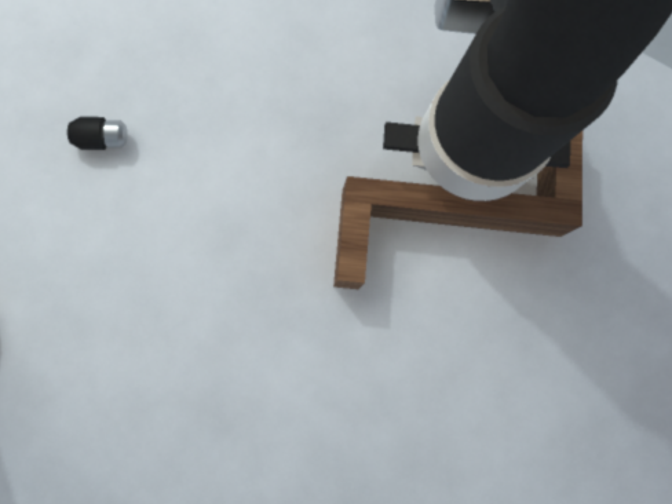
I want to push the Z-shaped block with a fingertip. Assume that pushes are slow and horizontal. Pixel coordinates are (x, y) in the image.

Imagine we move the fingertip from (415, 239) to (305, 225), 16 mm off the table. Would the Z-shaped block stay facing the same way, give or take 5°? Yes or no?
No
